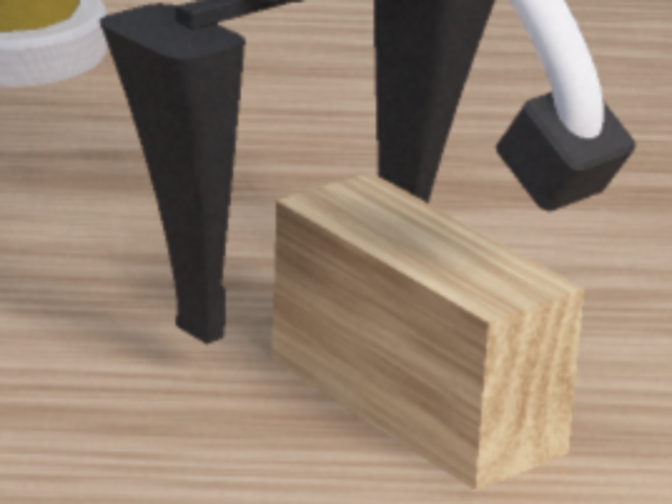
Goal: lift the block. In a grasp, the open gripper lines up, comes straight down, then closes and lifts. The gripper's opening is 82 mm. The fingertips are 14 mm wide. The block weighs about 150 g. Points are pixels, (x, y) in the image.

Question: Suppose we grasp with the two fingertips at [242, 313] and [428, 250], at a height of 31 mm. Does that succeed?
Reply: Yes.
